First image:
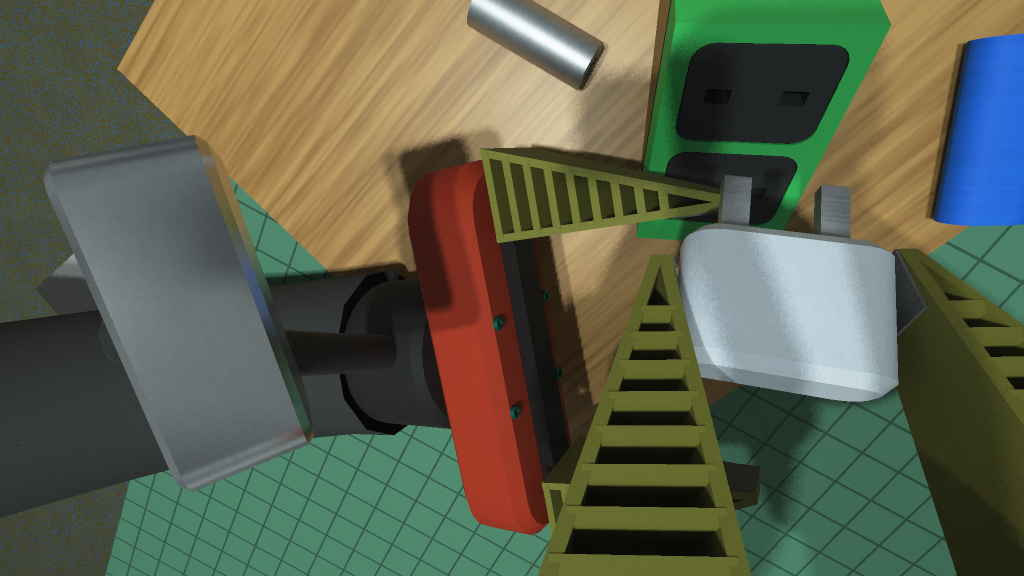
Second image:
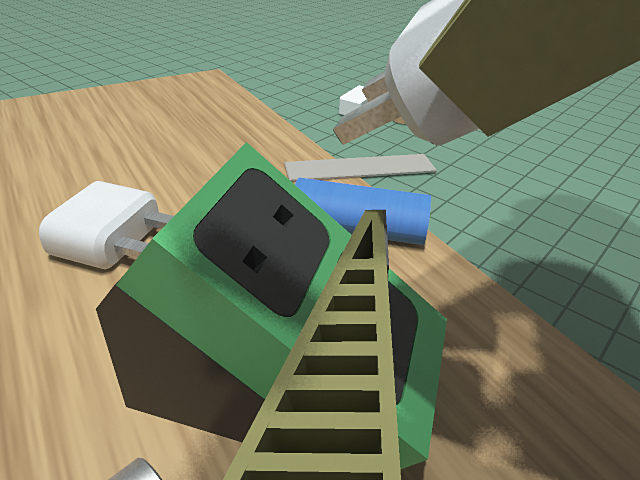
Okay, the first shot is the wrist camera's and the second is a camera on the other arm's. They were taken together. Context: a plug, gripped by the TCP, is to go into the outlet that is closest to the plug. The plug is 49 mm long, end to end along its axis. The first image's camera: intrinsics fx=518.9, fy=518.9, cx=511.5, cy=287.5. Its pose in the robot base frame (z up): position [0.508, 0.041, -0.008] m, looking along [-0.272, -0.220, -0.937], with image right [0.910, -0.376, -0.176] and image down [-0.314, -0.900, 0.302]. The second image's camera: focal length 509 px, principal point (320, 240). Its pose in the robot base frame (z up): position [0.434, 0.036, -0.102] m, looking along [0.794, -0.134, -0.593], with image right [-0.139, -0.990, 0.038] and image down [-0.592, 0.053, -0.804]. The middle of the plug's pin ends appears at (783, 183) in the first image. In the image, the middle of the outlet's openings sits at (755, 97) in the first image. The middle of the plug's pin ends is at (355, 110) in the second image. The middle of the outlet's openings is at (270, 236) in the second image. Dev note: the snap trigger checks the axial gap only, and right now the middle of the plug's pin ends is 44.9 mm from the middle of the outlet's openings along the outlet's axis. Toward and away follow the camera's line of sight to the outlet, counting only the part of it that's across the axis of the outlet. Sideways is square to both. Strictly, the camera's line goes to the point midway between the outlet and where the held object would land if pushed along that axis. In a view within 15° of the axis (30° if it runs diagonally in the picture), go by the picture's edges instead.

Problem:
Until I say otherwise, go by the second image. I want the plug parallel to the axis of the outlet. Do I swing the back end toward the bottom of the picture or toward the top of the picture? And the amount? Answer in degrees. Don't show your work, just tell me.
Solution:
Up, 16°

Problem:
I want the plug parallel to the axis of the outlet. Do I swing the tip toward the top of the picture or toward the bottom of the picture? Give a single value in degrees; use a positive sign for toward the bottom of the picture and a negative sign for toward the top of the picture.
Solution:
16

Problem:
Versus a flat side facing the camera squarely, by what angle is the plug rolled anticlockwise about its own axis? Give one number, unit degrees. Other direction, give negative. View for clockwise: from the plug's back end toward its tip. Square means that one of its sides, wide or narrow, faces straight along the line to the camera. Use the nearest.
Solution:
12

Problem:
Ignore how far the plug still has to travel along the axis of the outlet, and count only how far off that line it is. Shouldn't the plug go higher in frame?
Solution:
No

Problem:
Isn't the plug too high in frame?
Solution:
Yes

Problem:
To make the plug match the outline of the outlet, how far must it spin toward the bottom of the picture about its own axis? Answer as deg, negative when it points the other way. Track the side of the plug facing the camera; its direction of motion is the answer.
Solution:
0
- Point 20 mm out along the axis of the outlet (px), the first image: (761, 140)
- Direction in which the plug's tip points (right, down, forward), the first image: [0.20, -0.93, 0.30]
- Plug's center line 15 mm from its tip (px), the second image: (413, 79)
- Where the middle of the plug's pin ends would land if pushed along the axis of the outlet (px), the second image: (251, 219)
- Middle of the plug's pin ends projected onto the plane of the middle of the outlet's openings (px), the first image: (763, 76)

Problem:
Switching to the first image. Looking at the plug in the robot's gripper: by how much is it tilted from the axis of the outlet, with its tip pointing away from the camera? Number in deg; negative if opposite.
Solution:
-13

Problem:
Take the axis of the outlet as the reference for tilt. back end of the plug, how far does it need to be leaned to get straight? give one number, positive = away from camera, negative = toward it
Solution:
-13°
